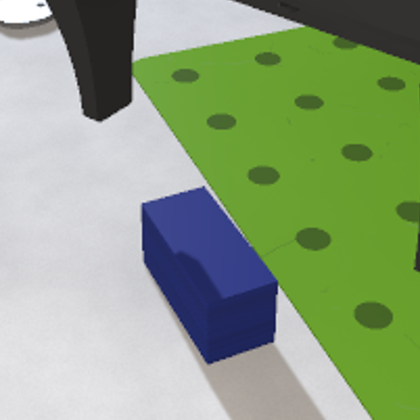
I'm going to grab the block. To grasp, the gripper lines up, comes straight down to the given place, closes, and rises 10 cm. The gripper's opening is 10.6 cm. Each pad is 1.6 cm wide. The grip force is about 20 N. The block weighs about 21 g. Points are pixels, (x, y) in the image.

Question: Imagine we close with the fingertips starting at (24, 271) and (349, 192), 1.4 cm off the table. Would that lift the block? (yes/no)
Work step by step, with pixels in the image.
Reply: Way in: clear.
The fingers overlap it by 0.9 cm from their tips.
Width at the pads: 2.0 cm
Once gripped, the pads press on it head-on.
Weight: about 21 g
Center of mass: (205, 270), 1.7 cm horizontally from the middle of where it's gripped
The pads can hold that.
Answer: yes
